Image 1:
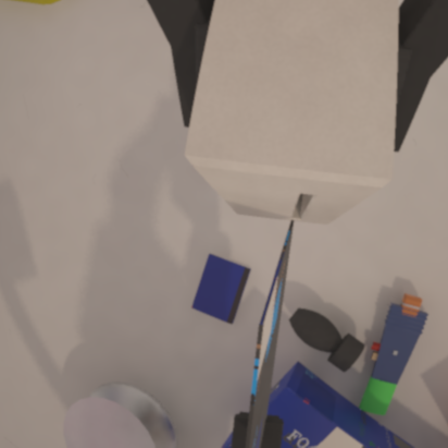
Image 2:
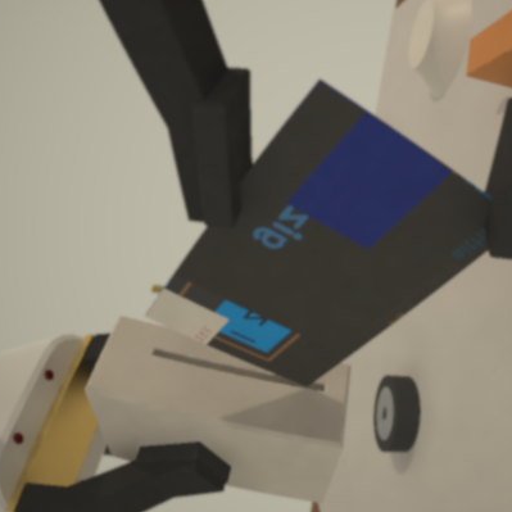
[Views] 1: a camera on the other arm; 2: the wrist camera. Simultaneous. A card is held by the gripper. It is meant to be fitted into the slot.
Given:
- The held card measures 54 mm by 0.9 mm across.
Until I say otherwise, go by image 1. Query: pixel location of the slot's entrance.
(300, 210)
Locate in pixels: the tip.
(280, 260)
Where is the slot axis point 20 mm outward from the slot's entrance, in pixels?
(291, 291)
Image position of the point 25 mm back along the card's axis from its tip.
(269, 342)
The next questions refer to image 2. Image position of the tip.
(229, 354)
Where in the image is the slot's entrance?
(237, 370)
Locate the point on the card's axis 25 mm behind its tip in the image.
(271, 312)
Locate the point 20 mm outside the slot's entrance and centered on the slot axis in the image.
(238, 330)
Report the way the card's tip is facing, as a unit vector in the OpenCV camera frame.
[-0.62, 0.59, 0.52]
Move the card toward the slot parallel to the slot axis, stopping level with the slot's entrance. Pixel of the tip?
(229, 378)
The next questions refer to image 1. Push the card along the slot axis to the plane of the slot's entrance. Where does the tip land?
(286, 207)
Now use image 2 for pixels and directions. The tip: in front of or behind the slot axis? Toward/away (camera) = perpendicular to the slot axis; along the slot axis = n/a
In front
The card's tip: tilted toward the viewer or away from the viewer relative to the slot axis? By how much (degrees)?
7 degrees away
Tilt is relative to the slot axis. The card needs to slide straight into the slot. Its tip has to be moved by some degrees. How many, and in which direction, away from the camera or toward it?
7 degrees, toward the camera.
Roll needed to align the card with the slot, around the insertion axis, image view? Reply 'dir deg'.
cw 5
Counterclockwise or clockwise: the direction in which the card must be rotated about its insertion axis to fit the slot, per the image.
clockwise
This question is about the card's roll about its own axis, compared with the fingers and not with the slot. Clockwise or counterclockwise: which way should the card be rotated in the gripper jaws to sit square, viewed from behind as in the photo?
Clockwise
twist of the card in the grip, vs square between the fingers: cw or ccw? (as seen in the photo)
ccw
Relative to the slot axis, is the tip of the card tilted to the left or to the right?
Left
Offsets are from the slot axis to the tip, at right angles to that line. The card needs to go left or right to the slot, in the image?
Right
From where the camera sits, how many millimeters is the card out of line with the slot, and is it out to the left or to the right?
2.5 mm, to the left
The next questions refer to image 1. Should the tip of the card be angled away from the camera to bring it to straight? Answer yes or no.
yes
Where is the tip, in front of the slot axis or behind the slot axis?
In front
